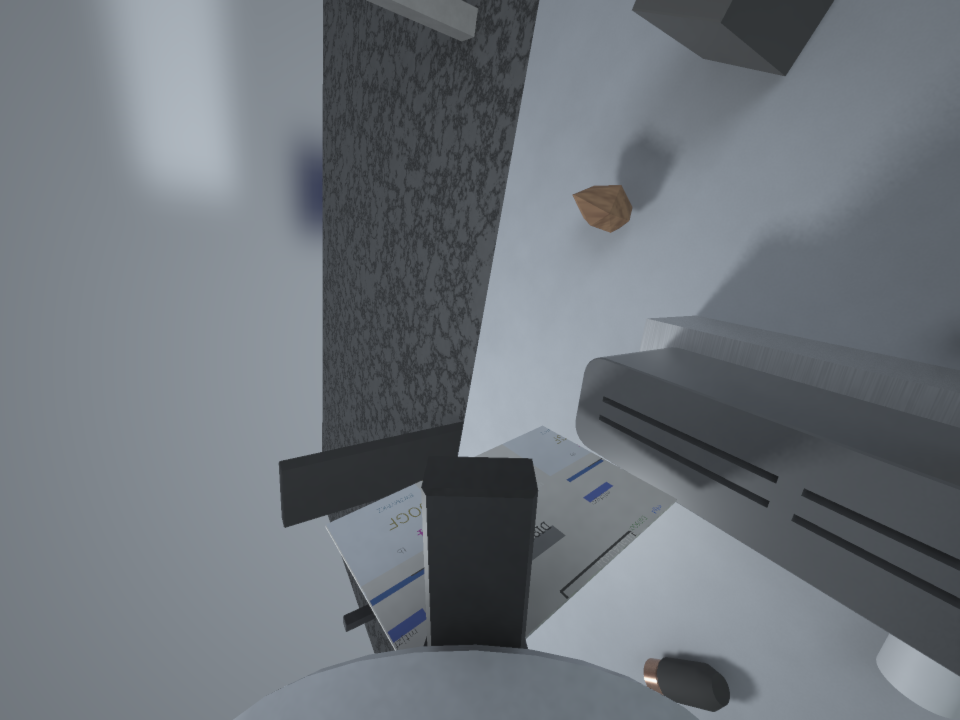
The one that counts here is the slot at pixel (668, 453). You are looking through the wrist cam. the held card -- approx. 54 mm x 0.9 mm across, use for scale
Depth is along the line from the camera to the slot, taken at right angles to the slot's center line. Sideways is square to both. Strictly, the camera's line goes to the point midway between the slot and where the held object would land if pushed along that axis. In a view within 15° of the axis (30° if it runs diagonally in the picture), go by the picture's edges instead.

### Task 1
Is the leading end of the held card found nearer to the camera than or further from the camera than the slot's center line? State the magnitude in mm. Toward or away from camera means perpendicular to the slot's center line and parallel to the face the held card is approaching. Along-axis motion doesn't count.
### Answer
20.7 mm further

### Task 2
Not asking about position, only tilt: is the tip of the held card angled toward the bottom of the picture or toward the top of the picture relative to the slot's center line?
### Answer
Up

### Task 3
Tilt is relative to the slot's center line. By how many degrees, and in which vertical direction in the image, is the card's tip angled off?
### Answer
7° up

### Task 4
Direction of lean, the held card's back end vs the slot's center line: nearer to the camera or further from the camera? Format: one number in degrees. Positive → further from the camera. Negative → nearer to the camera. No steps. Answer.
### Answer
0
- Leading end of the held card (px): [600, 457]
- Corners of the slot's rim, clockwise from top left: [600, 414], [768, 500], [766, 507], [599, 419]
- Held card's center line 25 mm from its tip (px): [553, 486]
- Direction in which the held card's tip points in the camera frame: [0.77, -0.20, 0.60]
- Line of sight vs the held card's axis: 43°
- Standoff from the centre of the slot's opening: 7.1 mm
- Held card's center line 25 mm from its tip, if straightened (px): [548, 476]
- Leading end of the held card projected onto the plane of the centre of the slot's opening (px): [613, 453]
